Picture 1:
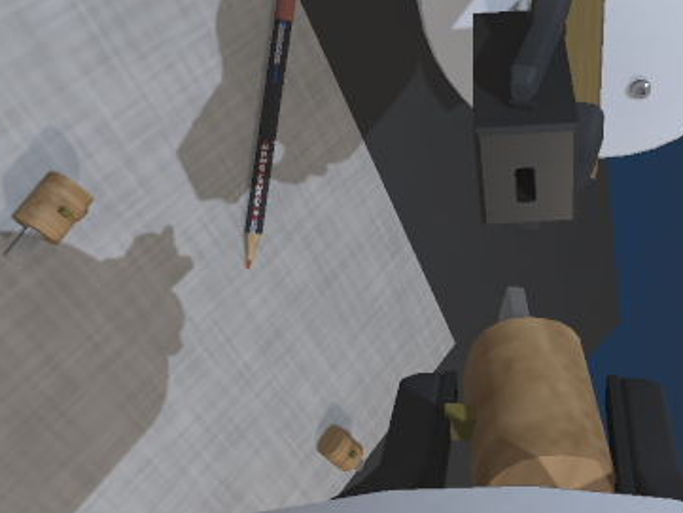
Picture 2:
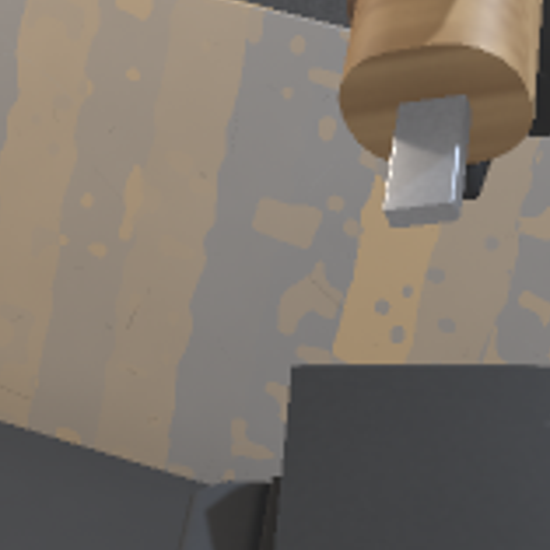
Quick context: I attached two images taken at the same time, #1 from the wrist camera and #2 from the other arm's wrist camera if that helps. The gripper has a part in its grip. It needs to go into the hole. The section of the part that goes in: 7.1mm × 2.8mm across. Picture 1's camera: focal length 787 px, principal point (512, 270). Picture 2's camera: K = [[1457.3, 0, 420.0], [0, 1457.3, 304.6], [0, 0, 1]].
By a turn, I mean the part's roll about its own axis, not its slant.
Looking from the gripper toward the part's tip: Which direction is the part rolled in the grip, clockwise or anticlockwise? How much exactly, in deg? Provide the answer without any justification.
13° clockwise
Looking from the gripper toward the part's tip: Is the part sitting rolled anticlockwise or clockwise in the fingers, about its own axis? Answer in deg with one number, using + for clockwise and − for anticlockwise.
13
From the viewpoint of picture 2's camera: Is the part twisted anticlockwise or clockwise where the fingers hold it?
anticlockwise
